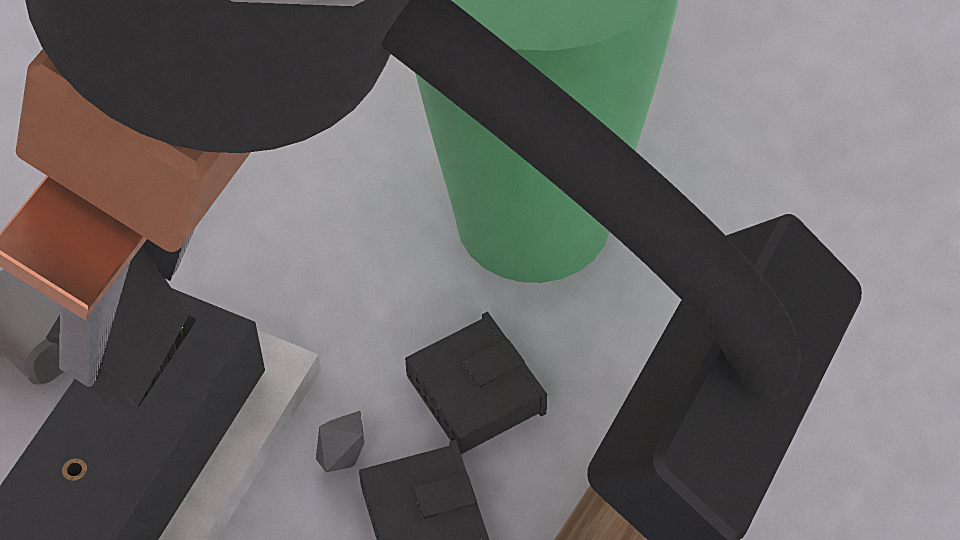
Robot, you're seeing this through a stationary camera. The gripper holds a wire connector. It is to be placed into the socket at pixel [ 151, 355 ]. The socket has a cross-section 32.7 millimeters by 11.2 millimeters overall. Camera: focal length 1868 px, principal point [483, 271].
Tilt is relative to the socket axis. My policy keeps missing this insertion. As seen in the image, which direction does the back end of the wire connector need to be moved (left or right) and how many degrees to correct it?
Right, 14.6 degrees

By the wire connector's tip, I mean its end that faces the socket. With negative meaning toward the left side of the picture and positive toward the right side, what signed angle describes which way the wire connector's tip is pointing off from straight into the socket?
+14.6°

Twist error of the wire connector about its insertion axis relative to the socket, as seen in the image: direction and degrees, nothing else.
counterclockwise 6.0°

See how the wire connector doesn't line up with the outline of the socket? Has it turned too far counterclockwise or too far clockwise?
counterclockwise

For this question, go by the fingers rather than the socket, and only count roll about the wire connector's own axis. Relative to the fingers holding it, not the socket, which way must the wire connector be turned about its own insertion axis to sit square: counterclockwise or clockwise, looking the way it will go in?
Clockwise

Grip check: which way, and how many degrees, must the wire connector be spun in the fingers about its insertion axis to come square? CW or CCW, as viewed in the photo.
CW 7.4°

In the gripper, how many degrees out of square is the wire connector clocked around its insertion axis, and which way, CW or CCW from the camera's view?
7.4° CCW

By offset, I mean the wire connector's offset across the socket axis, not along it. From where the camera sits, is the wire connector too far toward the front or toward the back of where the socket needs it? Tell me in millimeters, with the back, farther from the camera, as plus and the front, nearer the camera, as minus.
-21.2 mm

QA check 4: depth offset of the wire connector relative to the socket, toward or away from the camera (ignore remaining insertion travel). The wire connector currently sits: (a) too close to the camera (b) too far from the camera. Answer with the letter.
a

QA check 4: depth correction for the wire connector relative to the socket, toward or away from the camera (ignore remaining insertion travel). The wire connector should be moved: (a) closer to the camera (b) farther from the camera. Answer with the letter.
b

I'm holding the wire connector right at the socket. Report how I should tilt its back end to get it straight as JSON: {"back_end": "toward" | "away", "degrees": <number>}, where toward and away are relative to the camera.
{"back_end": "toward", "degrees": 15.2}

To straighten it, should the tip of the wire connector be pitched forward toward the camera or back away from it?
The tip should be pitched back away from the camera.

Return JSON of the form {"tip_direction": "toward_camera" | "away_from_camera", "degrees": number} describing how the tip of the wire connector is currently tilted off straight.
{"tip_direction": "toward_camera", "degrees": 15.2}
